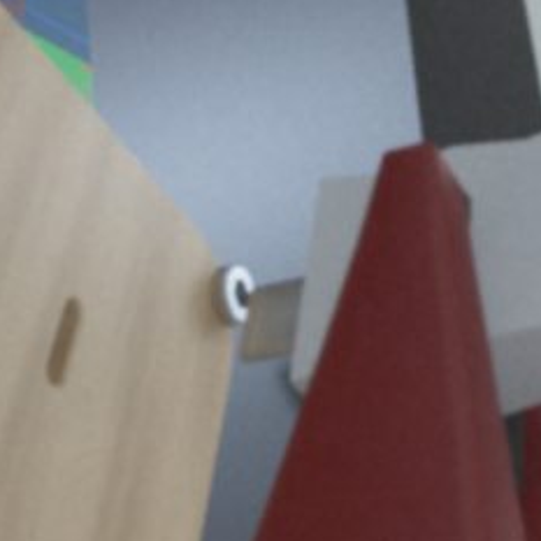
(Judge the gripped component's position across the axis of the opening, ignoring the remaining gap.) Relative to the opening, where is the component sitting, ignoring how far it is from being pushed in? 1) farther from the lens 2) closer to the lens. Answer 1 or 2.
2
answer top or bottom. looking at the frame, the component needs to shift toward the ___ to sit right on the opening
top
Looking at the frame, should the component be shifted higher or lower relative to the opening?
Higher
